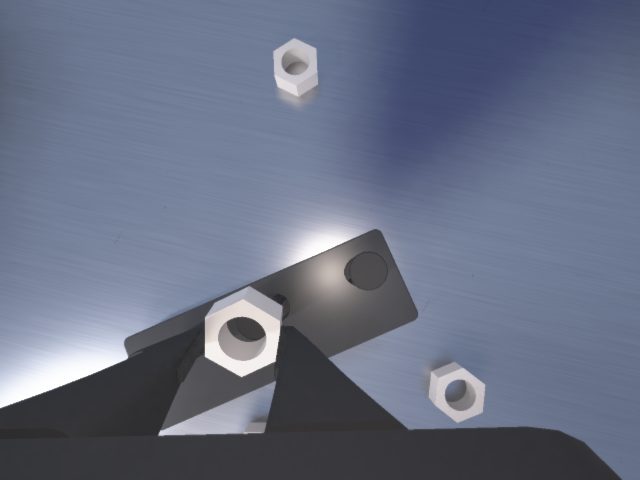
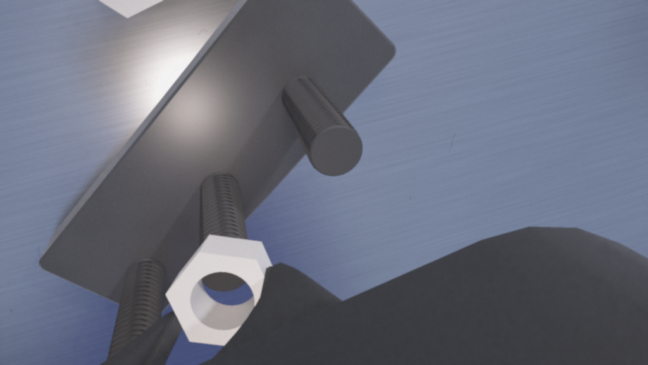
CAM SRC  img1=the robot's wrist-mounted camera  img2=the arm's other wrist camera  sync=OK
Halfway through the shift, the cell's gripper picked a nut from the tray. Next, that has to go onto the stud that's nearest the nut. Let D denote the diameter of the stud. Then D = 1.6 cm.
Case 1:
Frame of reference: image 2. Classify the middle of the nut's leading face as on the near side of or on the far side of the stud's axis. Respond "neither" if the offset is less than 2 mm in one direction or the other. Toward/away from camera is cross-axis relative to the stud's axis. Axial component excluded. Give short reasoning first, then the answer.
Image 2: leading end at [230, 279], stud at [225, 272]
Image 1: leading end at [248, 322], stud at [254, 320]
Let g be the gap along the axis, d the offset away from image 2's camera, and s the offset to the right in image 2
s ≈ 1.3 mm
In image 2 it looks 2.1 mm out along the axis: 0.61 g + 0.79 d - 0.01 s = 2.1
In image 1 it looks 2.3 mm out along the axis: 0.25 g - 0.81 d + 0.53 s = 2.3
Solving: g = 4.3 mm, d = -0.7 mm
Answer: neither
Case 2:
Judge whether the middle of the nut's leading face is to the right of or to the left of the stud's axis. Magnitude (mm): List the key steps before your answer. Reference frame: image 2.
Leading end at [230, 279], stud at [225, 272]
Gap along the axis ≈ 4.4 mm
Pushed straight on, it lands at [230, 270]
Its miss has a component of 4.6 px right
Scale that way ≈ 3.42 px/mm
Offset = 4.6 / 3.42 = 1.3 mm
Answer: 1.3 mm right
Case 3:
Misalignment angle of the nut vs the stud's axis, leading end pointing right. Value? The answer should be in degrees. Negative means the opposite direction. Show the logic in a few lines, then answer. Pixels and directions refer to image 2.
Leading end at [230, 279]
10 mm back along its center line: [224, 295]
If it were straight, that would be at [232, 302]
The difference has a component of 7.2 px left
At about 3.78 px/mm, that's 7.2 / 3.78 = 1.9 mm
Its rear end leans asin(1.9 / 10) = 11° that way, so its leading end points right
Answer: 11
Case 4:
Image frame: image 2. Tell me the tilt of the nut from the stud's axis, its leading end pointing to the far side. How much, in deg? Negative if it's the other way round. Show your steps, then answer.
Leading end at [230, 279]
10 mm back along its center line: [224, 295]
If it were straight, that would be at [232, 302]
The difference has a component of 6.9 px to the near side
At about 2.88 px/mm, that's 6.9 / 2.88 = 2.4 mm
Its rear end leans asin(2.4 / 10) = 14° that way, so its leading end points to the far side
Answer: 14
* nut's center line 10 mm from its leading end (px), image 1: [244, 334]
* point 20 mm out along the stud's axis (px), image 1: [242, 328]
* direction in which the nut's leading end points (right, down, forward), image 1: [-0.03, -0.23, 0.97]
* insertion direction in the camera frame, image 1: [0.04, 0.07, 1.00]
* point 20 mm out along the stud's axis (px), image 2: [228, 319]
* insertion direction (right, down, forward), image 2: [-0.22, -0.45, 0.87]
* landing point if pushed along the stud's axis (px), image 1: [251, 320]
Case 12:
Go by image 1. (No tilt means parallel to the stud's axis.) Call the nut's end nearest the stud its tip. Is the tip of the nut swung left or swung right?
It's swung left.
